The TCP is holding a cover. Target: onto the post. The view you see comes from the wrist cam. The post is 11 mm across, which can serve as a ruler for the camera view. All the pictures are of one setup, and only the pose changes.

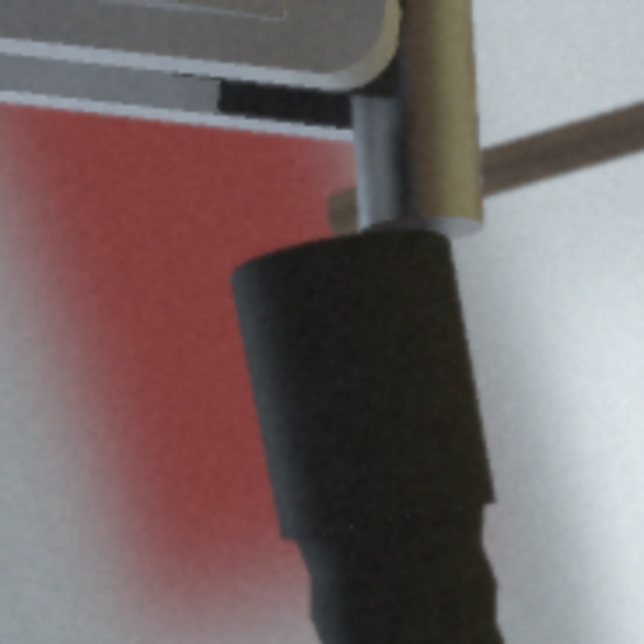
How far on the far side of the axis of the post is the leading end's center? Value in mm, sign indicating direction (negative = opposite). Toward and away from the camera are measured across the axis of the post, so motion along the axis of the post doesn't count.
3.0
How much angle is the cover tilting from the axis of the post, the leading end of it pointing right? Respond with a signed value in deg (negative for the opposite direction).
-7

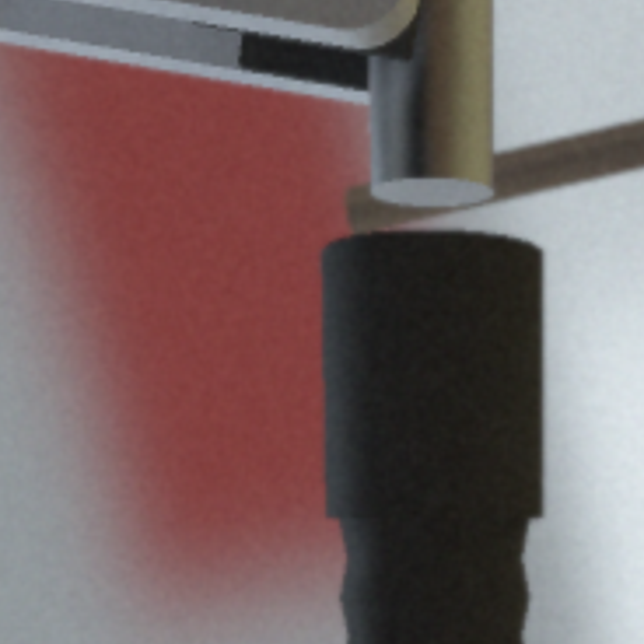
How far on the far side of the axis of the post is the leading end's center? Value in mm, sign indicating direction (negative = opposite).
0.0
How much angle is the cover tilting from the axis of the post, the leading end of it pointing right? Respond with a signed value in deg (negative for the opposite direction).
0

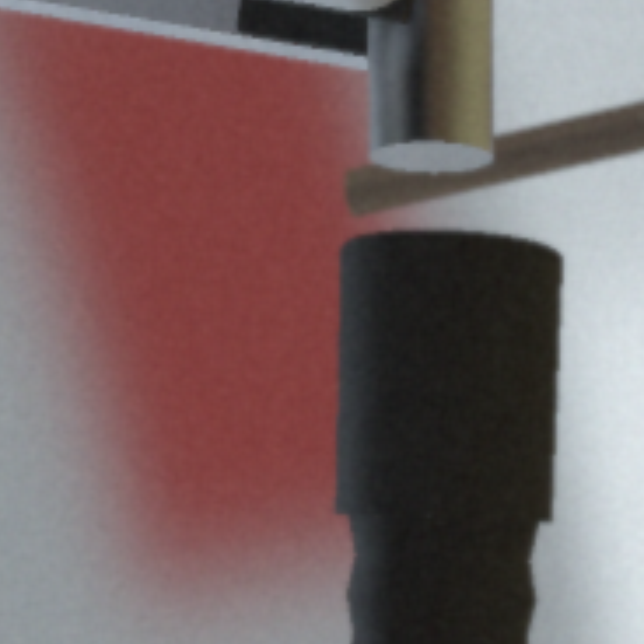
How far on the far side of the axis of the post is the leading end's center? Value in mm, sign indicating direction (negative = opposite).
0.1
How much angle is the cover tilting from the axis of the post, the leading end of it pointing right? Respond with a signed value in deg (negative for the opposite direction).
2

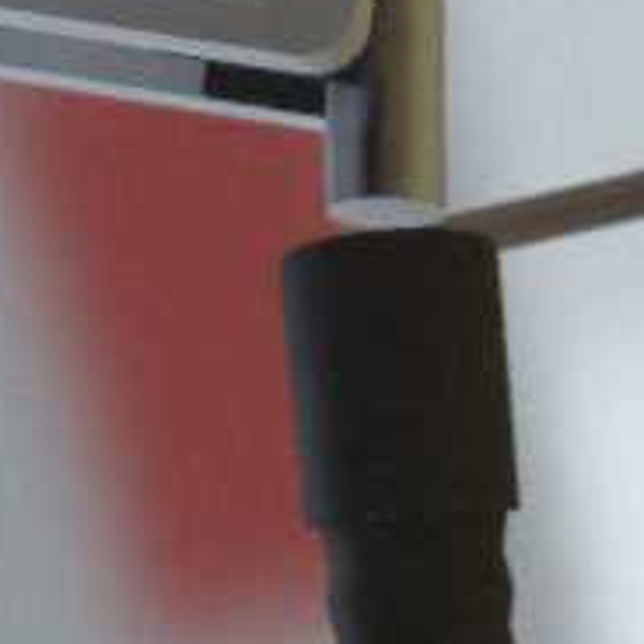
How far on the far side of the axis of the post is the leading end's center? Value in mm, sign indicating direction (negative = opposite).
-3.2
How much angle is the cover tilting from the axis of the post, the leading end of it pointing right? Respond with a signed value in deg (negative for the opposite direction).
-5

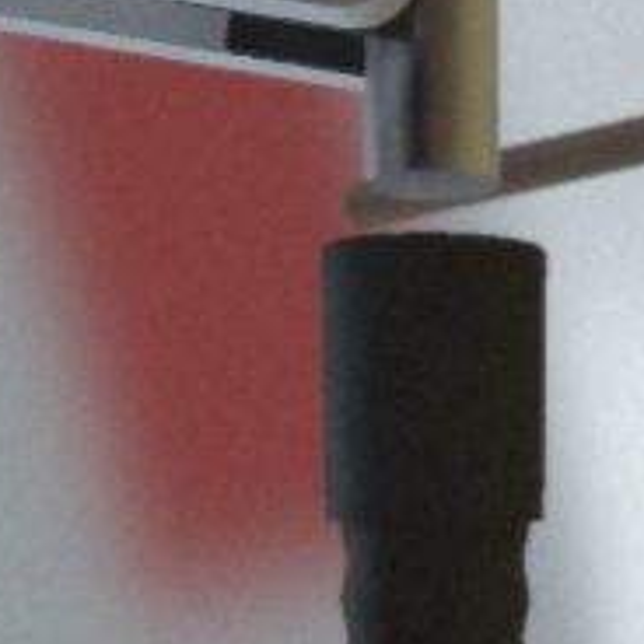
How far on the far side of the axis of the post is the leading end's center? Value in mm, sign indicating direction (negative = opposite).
7.9
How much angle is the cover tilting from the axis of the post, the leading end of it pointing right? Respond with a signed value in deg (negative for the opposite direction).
0

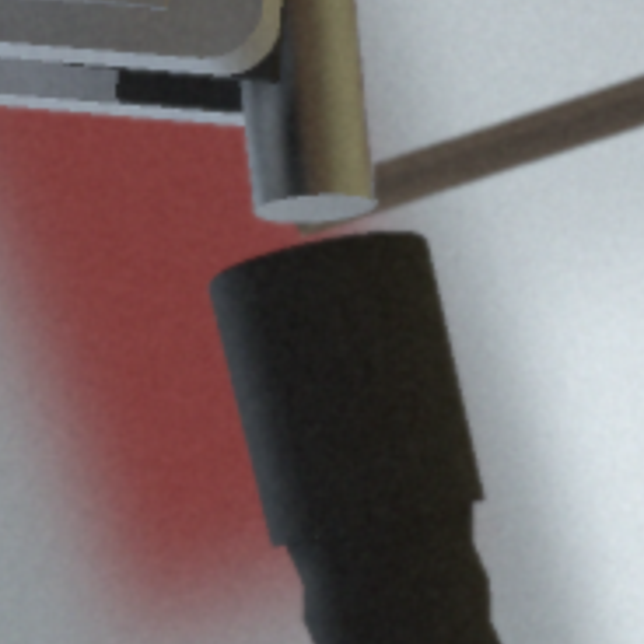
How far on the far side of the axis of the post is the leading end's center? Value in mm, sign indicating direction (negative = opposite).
-2.9
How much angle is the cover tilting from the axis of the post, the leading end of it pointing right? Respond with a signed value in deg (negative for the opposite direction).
-8

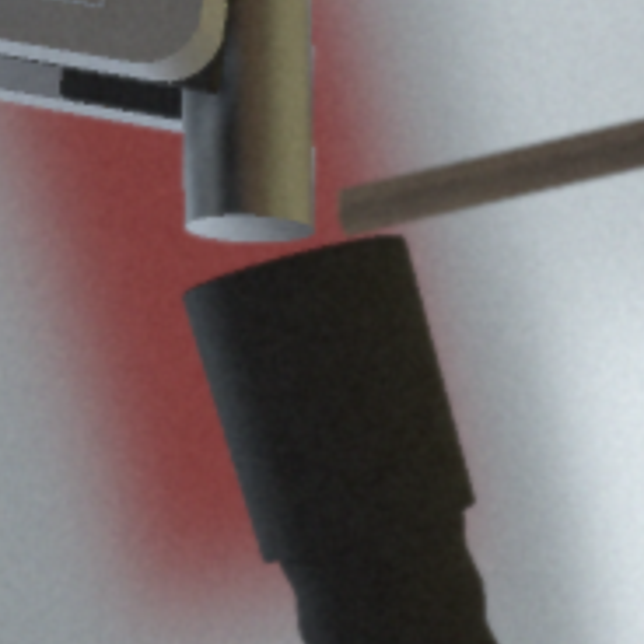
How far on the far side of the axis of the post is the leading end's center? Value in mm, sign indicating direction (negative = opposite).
0.1
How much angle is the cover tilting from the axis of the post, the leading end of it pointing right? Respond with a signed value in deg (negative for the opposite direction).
-16

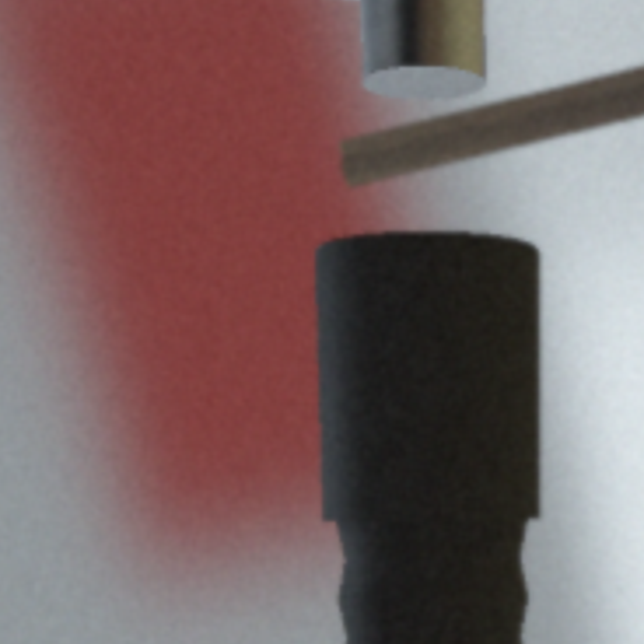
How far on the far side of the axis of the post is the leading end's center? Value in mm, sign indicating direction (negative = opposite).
-2.4
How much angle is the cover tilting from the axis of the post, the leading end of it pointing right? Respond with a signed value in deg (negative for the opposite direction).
0
